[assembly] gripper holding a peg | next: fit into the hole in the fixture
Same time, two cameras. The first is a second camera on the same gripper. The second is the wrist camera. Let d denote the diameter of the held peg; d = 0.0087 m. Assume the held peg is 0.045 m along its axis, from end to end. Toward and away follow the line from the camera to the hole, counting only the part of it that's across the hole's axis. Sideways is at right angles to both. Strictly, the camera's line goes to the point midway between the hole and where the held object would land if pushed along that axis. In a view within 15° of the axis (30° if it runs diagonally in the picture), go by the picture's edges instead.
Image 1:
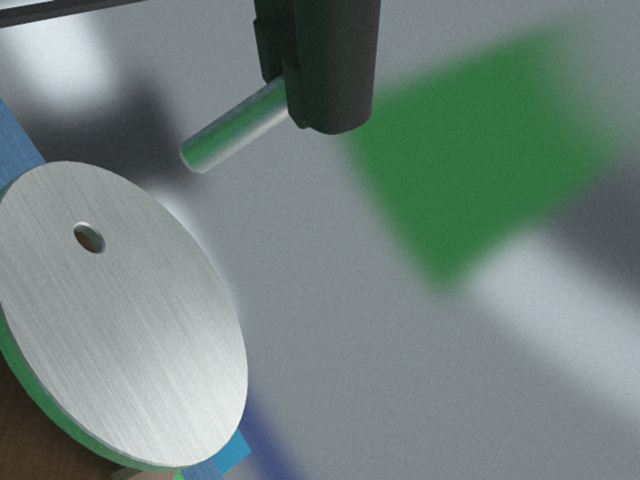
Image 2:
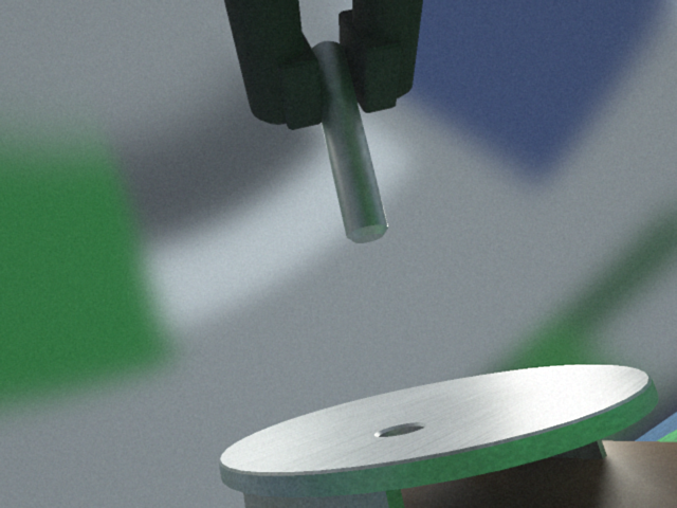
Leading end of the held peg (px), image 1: (187, 161)
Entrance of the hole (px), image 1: (90, 237)
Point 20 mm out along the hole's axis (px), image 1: (148, 201)
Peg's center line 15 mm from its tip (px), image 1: (236, 128)
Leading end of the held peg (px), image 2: (368, 238)
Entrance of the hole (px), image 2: (400, 429)
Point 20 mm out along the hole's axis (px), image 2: (376, 325)
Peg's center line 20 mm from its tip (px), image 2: (347, 149)
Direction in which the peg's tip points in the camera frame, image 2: [0.20, 0.95, -0.22]
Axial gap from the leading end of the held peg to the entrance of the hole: 36.7 mm
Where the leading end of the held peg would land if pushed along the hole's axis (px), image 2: (414, 431)
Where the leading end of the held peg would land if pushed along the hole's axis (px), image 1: (72, 233)
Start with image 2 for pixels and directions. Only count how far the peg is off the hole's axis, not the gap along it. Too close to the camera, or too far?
Too close.
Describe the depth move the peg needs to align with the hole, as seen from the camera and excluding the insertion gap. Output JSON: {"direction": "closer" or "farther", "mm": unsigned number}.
{"direction": "farther", "mm": 4.8}
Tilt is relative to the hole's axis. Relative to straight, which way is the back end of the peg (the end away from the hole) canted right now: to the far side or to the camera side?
Camera side
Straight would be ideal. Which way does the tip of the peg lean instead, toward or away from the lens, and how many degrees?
Away from the lens, 2°
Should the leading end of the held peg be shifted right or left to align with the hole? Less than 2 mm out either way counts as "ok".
Left
